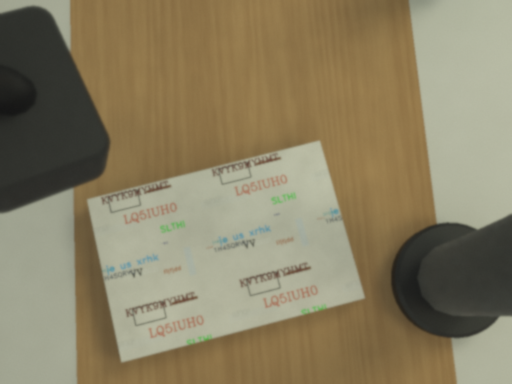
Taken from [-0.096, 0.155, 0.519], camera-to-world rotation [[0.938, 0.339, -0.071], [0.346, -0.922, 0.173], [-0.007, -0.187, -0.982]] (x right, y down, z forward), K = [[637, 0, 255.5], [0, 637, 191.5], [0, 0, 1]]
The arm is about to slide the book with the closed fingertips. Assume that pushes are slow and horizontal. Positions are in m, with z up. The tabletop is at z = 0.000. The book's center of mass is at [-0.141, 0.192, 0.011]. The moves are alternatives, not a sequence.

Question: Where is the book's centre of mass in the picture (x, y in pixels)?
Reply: [224, 249]

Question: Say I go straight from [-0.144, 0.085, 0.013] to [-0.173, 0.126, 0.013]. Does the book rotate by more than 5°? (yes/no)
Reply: yes

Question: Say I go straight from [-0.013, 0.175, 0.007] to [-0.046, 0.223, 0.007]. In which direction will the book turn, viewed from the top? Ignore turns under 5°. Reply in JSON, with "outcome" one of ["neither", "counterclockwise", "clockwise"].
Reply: {"outcome": "counterclockwise"}
